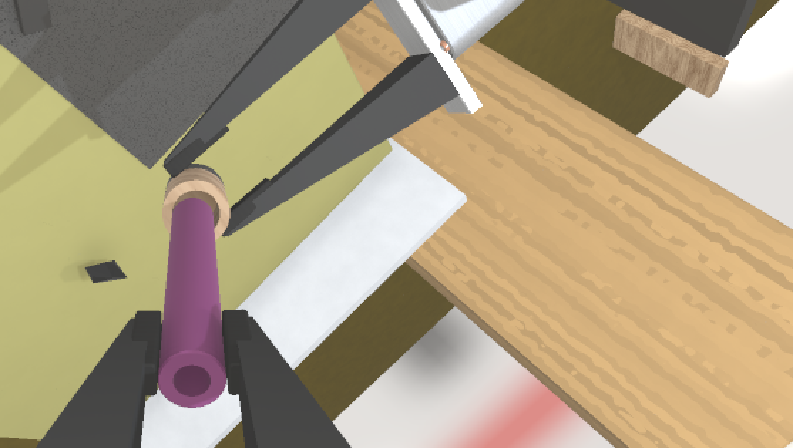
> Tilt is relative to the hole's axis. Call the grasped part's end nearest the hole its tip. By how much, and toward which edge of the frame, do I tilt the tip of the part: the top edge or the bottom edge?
5° toward the bottom edge
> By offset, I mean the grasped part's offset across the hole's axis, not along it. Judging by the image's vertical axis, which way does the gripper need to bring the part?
Up
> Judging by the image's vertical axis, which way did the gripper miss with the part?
Down
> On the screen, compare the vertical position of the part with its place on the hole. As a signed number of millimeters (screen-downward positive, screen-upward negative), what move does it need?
-1.2 mm
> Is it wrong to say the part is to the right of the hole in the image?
Yes
